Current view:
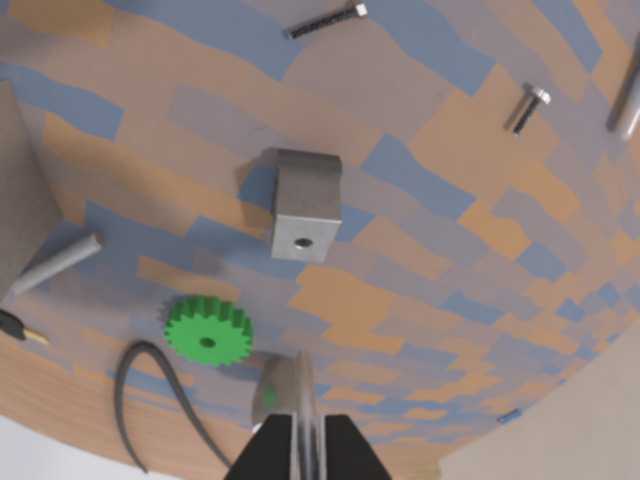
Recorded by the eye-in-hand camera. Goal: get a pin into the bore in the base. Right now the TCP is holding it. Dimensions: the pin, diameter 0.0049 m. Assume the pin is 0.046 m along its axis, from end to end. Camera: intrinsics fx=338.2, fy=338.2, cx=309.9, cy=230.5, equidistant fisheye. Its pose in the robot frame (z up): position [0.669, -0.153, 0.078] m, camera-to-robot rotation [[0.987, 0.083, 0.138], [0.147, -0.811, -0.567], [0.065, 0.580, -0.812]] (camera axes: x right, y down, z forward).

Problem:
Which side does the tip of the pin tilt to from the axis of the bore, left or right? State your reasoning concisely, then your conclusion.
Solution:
Tip at (303, 350)
30 mm back along its center line: (308, 460)
If it were straight, that would be at (302, 460)
The difference has a component of 5.5 px right
At about 4.01 px/mm, that's 5.5 / 4.01 = 1.4 mm
Its back end leans asin(1.4 / 30) = 3° that way, so its tip points left
Answer: left
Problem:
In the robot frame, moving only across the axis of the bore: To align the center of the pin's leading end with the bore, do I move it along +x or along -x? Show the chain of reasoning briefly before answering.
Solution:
Move right ≈ -0.1 mm, along [0.99, 0.13, 0.06]
Move farther from the camera ≈ -9.3 mm, along [0.14, -0.92, -0.36]
x: -0.1 × 0.99 + -9.3 × 0.14 = -1.4 mm
Answer: -x
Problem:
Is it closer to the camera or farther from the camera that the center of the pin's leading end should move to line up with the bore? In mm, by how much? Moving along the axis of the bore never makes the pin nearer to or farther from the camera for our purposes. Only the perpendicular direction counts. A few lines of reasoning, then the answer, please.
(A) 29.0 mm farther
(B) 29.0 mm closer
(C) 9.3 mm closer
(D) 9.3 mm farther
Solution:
Tip at (303, 350), bore at (303, 243)
Gap along the axis ≈ 28.3 mm
Pushed straight in, it lands at (303, 259)
Its miss has a component of 15.7 px farther from the camera
Scale that way ≈ 1.68 px/mm
Offset = 15.7 / 1.68 = 9.3 mm
Answer: C
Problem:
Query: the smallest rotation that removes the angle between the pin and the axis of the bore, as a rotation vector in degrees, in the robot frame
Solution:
[2, -2, -1]
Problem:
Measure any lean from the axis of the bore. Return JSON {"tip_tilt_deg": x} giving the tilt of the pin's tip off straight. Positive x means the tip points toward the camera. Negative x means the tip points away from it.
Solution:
{"tip_tilt_deg": -2}
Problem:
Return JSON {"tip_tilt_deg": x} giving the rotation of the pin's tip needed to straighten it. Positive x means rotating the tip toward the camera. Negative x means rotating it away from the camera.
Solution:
{"tip_tilt_deg": 2}
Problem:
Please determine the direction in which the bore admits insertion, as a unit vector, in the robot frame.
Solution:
[0.00, 0.37, -0.93]
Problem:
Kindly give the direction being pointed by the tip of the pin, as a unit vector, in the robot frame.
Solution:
[-0.04, 0.33, -0.94]
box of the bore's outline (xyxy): [294, 238, 312, 248]
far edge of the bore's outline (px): (303, 248)
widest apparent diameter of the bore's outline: 18 px
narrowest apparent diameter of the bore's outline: 9 px
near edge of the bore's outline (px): (303, 238)
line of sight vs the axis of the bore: 59°
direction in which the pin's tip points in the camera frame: [-0.05, -0.82, 0.58]
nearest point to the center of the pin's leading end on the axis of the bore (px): (302, 341)
